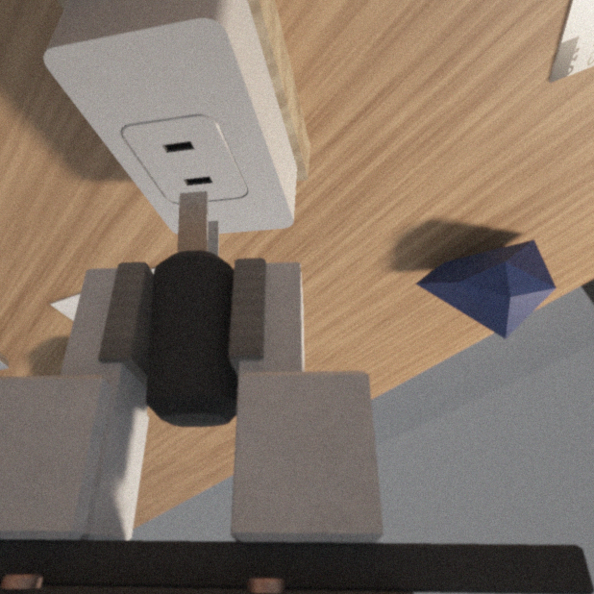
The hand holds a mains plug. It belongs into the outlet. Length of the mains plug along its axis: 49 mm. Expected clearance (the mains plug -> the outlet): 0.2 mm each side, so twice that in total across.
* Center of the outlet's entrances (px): (188, 164)
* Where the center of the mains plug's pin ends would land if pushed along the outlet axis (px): (207, 165)

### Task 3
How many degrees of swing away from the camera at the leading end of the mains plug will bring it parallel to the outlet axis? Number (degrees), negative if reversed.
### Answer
+1.5

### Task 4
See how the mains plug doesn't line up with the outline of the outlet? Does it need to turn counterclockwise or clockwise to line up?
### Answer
counterclockwise

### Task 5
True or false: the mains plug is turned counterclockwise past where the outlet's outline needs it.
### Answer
False

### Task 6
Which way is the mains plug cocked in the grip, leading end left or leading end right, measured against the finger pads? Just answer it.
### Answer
Left
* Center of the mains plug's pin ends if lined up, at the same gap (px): (180, 207)
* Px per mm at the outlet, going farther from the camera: 2.6
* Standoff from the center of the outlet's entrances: 13.2 mm

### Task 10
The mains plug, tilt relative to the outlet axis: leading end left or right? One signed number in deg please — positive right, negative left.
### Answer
-7.3

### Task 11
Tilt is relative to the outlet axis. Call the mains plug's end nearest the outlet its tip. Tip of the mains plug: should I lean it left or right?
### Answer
Right.

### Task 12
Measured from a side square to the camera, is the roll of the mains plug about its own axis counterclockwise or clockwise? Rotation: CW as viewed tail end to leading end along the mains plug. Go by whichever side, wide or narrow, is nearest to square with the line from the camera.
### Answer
Counterclockwise
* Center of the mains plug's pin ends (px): (200, 208)
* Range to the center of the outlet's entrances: 12.5 cm
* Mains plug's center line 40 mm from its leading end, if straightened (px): (172, 370)
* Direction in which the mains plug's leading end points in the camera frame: [-0.05, -0.91, 0.41]
